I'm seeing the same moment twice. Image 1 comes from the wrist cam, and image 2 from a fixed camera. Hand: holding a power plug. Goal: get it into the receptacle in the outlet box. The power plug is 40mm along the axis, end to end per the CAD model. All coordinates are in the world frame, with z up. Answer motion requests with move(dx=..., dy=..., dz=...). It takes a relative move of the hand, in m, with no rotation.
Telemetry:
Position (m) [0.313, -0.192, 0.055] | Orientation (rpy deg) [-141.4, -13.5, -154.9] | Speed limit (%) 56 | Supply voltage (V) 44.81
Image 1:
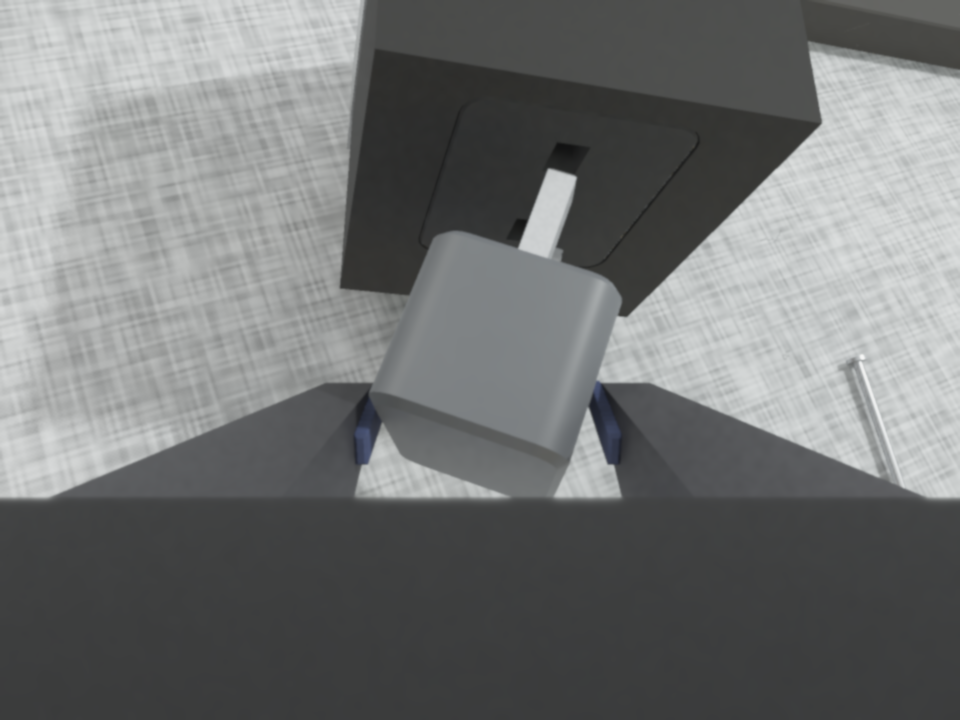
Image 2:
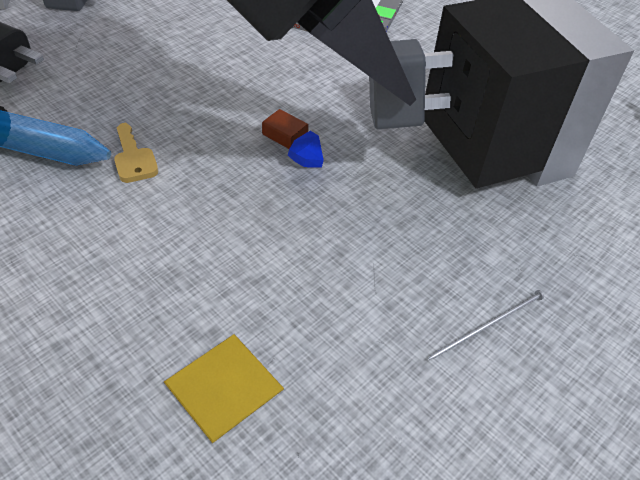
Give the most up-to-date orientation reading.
[-141.4, -13.5, -154.9]
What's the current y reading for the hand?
-0.192 m
